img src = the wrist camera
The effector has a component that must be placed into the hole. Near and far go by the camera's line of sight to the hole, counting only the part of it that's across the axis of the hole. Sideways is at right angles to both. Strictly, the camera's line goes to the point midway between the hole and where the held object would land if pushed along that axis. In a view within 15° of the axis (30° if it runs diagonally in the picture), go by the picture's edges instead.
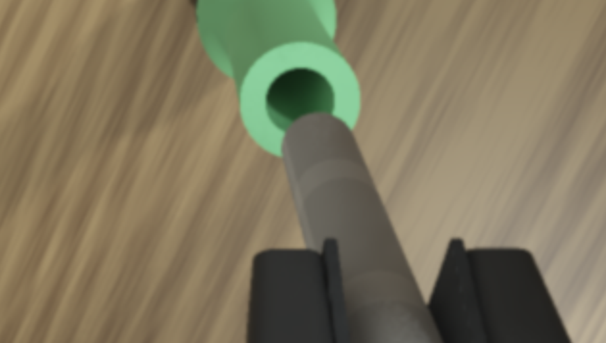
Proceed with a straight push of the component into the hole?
No. Swing the component's tail end 6° to the near side, pivoting on its tip. Then push it straight in.
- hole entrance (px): (300, 101)
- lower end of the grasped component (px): (318, 146)
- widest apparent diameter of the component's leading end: 74 px
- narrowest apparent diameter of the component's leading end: 67 px
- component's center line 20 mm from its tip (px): (355, 256)
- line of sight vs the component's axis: 29°
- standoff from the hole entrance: 15.1 mm
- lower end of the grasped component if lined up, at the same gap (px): (318, 146)
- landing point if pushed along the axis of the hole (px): (299, 101)
